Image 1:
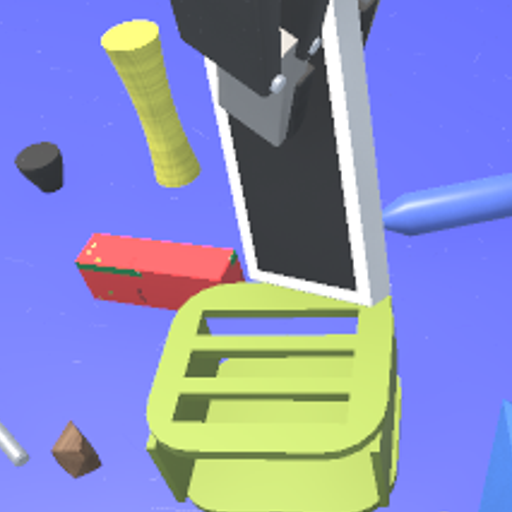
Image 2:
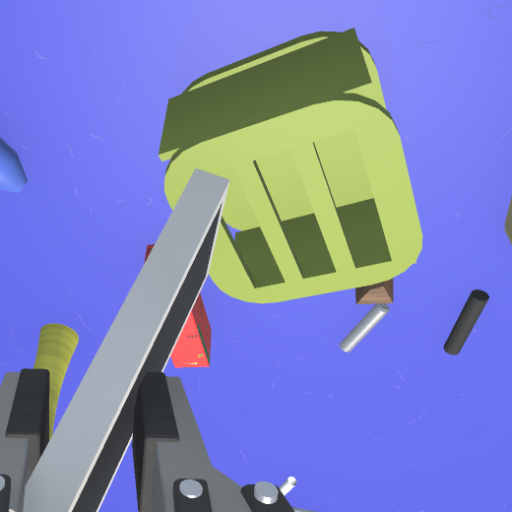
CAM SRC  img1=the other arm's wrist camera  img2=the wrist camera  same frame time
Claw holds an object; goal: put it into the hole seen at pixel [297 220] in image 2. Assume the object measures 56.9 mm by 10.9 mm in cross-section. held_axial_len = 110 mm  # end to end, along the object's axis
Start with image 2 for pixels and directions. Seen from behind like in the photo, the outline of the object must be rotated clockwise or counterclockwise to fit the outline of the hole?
counterclockwise
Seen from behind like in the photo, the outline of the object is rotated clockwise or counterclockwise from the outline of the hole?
clockwise
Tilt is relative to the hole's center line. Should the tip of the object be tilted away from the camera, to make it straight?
Yes
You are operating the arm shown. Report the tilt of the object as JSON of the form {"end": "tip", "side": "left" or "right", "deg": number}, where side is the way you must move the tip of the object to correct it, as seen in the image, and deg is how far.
{"end": "tip", "side": "left", "deg": 19}
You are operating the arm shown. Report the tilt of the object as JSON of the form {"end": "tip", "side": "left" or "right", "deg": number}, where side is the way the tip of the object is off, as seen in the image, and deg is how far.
{"end": "tip", "side": "right", "deg": 19}
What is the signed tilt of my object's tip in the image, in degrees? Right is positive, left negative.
19°
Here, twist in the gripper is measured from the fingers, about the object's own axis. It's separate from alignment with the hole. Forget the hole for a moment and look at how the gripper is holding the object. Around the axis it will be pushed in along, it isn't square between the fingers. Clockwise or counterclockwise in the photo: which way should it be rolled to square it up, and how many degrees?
clockwise, 5 degrees
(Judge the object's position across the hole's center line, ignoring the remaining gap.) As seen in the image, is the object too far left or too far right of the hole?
Too far left
